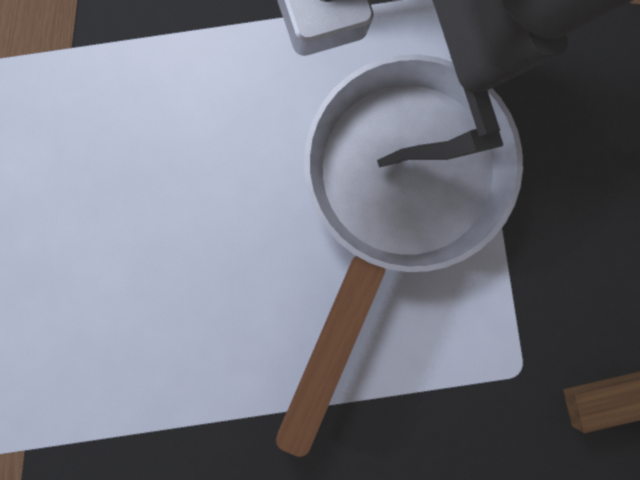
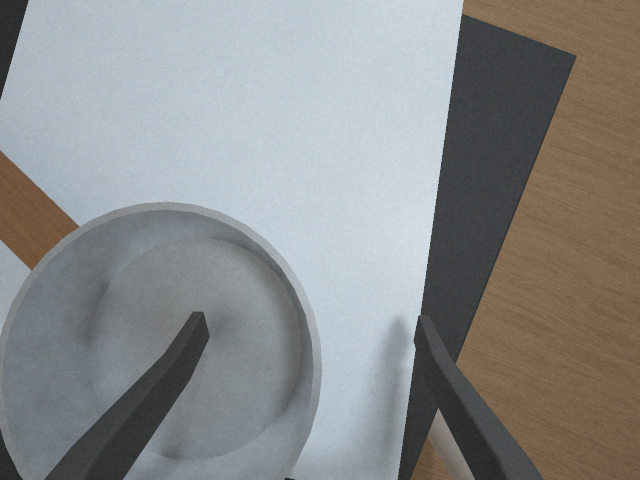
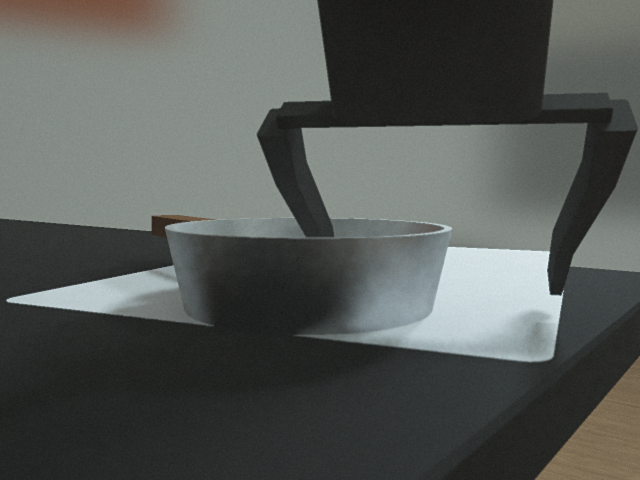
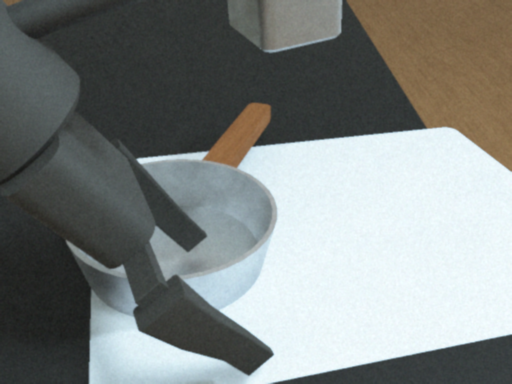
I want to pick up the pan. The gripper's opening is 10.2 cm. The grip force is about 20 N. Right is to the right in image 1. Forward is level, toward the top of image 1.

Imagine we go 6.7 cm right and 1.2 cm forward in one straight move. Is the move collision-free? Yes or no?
No
